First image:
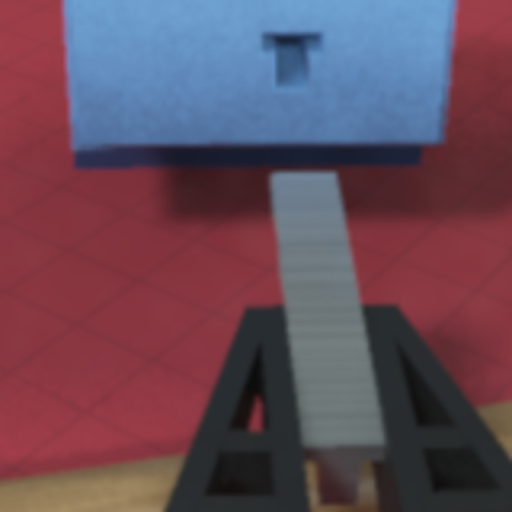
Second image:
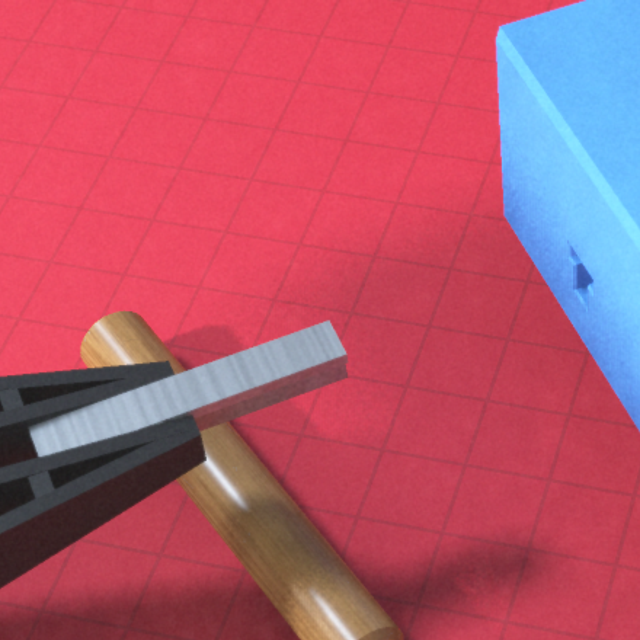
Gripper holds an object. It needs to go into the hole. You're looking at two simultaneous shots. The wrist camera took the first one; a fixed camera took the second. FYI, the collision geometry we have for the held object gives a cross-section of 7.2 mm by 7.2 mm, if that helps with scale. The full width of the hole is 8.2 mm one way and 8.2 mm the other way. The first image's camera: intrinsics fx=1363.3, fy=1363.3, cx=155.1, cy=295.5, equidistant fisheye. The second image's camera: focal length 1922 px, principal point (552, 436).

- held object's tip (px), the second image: (341, 353)
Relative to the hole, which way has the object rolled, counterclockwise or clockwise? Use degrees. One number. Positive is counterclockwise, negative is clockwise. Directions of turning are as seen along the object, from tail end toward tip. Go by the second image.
0.0
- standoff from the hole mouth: 37 mm
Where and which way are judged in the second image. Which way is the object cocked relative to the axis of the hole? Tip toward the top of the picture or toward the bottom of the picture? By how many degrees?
1.1° up
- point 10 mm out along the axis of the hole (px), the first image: (296, 94)
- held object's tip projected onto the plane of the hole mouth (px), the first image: (280, 61)
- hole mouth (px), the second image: (580, 280)
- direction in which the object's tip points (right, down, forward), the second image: [0.91, -0.35, 0.23]
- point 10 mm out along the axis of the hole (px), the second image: (518, 301)
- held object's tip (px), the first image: (302, 200)
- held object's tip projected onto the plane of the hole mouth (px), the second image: (576, 273)
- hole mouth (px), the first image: (291, 61)
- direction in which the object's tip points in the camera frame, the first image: [0.01, -0.59, 0.81]
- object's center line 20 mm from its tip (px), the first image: (317, 307)
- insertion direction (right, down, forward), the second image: [0.91, -0.33, 0.25]
